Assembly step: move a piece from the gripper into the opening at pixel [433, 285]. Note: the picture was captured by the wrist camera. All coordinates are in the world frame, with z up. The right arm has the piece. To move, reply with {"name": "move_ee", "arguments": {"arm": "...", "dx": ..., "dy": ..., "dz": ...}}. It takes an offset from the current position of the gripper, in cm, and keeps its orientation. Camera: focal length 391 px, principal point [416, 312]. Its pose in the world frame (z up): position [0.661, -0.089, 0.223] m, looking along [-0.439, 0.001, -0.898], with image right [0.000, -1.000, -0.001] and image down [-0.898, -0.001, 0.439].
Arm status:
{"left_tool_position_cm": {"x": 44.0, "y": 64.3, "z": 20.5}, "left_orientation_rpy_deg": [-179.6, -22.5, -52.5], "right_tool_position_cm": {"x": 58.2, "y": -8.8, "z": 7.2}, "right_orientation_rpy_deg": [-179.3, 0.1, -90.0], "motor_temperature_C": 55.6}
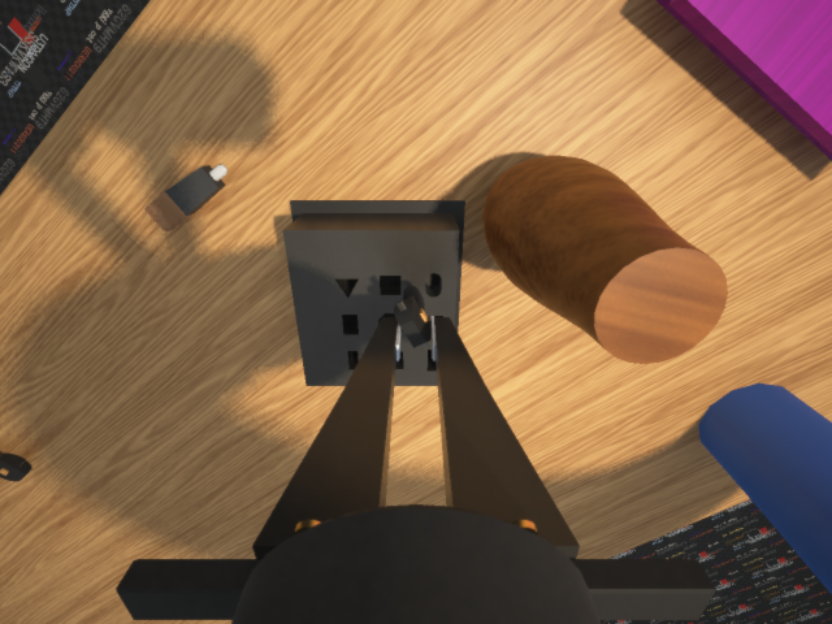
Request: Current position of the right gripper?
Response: {"x": 58.2, "y": -8.8, "z": 7.2}
